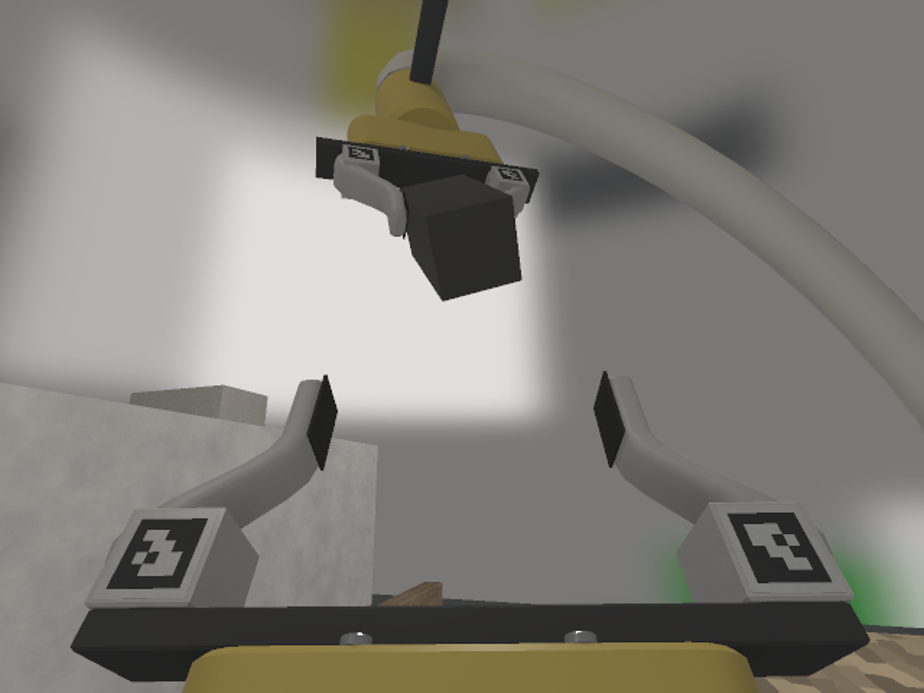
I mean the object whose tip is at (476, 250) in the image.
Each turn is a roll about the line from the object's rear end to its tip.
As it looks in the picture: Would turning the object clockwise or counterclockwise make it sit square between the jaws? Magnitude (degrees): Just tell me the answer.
clockwise, 19°
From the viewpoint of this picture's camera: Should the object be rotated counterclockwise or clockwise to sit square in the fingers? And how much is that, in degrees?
clockwise, 19°
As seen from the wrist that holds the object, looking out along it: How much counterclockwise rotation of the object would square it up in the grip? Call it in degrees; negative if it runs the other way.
19
